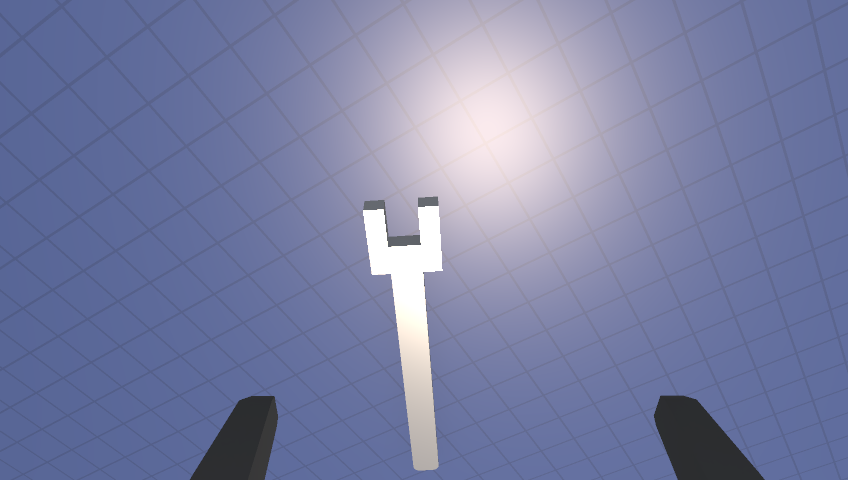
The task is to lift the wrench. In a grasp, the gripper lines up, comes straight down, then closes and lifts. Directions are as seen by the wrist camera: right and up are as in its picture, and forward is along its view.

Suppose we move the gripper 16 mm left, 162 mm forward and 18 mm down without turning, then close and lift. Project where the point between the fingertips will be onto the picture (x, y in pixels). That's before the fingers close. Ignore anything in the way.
[405, 344]

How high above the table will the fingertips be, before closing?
4 mm

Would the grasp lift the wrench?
Yes.

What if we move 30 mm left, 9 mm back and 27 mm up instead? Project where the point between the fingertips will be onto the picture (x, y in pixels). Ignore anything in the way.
[290, 257]

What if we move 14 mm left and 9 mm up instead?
[392, 356]

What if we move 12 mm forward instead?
[463, 388]
